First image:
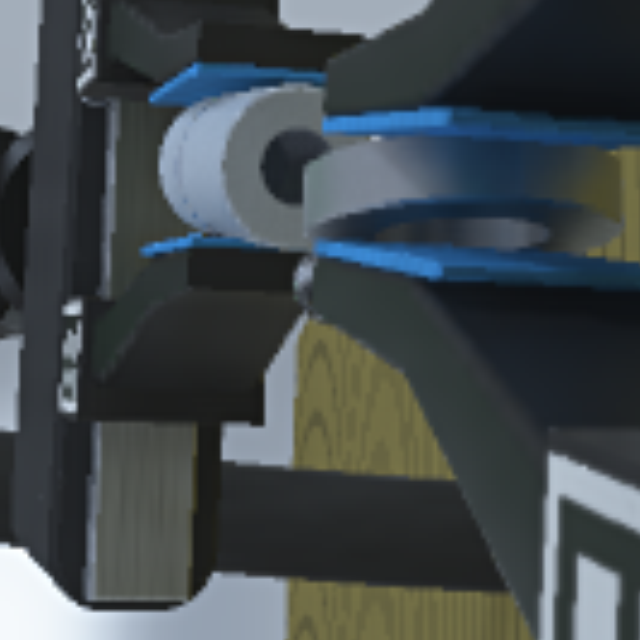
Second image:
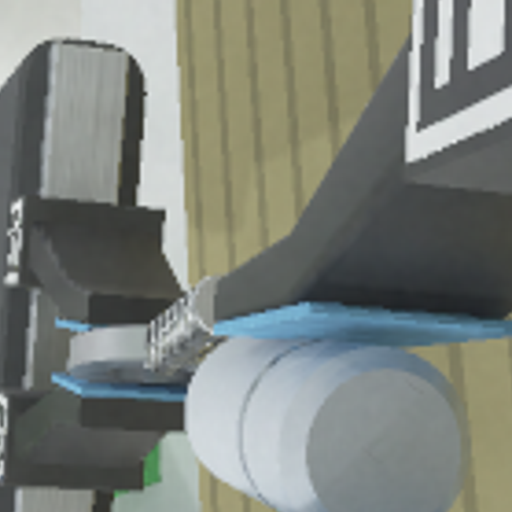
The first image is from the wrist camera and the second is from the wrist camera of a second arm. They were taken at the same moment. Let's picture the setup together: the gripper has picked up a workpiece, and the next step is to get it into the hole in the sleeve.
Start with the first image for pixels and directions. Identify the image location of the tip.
(332, 287)
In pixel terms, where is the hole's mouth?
(298, 167)
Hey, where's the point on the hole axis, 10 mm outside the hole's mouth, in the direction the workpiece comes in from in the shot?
(325, 168)
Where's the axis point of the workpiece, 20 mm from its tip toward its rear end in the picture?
(396, 246)
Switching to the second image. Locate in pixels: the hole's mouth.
(261, 410)
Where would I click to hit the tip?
(223, 304)
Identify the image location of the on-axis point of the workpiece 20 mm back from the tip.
(179, 337)
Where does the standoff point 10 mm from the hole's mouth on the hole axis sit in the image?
(235, 402)
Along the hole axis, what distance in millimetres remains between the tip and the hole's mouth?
17 mm
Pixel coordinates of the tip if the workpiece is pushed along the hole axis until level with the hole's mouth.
(264, 307)
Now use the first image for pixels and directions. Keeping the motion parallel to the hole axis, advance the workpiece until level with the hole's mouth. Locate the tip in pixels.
(286, 275)
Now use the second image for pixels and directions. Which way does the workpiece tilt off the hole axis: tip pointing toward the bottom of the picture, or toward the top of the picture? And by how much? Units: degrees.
14.1° up
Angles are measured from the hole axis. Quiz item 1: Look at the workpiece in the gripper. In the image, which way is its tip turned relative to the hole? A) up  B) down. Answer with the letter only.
A
